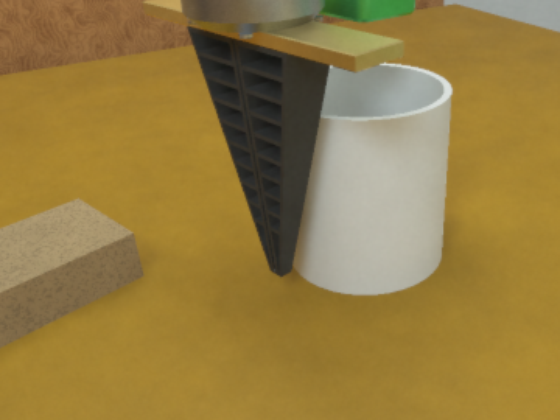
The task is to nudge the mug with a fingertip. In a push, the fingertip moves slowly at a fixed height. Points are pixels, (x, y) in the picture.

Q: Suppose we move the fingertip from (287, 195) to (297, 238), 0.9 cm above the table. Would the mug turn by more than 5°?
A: Yes
